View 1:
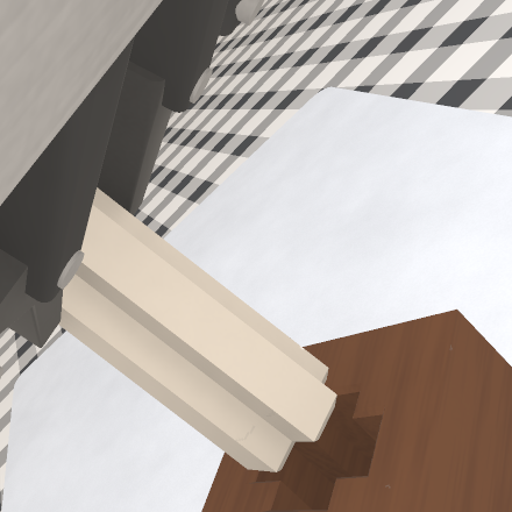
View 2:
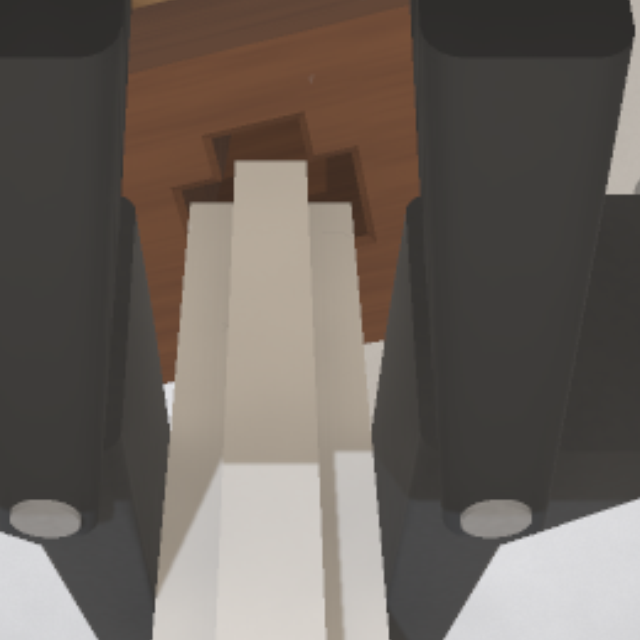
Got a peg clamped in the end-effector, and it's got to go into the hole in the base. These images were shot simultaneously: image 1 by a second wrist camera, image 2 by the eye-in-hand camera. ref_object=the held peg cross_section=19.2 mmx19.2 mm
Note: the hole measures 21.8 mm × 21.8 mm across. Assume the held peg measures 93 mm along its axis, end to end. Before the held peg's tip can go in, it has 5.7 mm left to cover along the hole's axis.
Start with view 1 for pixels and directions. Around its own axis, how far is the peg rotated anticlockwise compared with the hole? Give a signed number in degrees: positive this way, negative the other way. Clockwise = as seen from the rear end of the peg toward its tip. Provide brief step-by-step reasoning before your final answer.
Across its tip, its midline runs from (270, 468) to (315, 380)
Matched to the hole, that would run from (278, 467) to (307, 382)
So it's rolled about 14° clockwise
Answer: -14
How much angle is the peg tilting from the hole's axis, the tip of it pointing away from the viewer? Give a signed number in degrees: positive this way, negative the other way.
-8
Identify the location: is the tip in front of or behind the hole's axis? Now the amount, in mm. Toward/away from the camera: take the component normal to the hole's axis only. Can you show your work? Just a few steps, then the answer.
View 1: tip at (293, 423), hole at (312, 446)
View 2: tip at (270, 227), hole at (275, 215)
Let g be the gap along the axis, d the offset away from view 1's camera, and s the offset downward in view 1
s ≈ -0.7 mm
In view 1 it looks 4.2 mm out along the axis: 0.8 g + 0.6 d = 4.2
In view 2 it looks 1.5 mm out along the axis: 0.38 g + 0.87 d + 0.33 s = 1.5
Solving: g = 5.6 mm, d = -0.5 mm
Answer: in front, 0.5 mm
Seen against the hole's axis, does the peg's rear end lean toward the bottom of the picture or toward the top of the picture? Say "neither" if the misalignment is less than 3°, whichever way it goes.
down
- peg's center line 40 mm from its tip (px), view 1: (97, 271)
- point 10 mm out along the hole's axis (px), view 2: (272, 248)
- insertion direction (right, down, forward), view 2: [0.03, -0.61, 0.79]
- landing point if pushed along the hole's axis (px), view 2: (272, 209)
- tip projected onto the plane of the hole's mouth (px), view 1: (316, 444)
